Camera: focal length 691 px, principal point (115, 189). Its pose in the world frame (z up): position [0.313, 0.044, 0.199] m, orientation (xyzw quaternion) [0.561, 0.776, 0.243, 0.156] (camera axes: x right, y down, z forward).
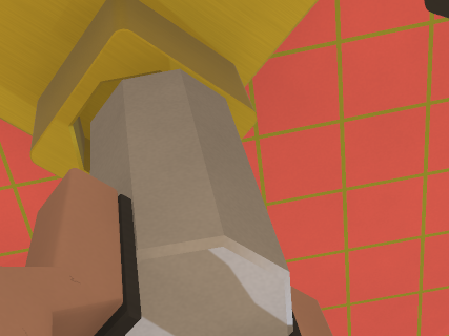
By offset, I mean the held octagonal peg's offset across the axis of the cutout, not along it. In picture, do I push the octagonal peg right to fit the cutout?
No
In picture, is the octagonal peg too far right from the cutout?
Yes
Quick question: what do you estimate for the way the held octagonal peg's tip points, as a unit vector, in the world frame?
[0.00, 0.00, -1.00]
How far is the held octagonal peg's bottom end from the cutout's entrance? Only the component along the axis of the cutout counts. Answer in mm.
8 mm
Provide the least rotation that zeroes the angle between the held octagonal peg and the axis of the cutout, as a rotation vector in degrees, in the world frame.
[0, 0, 0]
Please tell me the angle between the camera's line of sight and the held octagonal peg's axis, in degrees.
29°
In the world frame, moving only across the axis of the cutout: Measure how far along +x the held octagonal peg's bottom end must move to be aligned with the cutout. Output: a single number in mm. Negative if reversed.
+7
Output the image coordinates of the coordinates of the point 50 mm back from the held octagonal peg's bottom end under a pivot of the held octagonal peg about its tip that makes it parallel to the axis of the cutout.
(184, 262)
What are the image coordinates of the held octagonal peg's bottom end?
(161, 132)
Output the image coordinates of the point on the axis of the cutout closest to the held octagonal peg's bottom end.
(144, 154)
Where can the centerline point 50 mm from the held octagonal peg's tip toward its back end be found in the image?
(184, 262)
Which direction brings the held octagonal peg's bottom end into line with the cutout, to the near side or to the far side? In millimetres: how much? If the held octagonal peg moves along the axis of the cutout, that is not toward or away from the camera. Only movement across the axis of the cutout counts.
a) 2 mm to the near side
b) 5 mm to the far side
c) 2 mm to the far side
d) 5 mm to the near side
b
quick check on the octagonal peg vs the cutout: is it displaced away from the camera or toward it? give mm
toward the camera, 5 mm
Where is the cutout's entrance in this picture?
(142, 138)
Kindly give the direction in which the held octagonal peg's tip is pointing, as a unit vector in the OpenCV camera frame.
[-0.03, -0.55, 0.83]
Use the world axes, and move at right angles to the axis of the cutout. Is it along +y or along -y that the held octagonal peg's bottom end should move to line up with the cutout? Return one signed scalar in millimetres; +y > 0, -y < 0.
-2
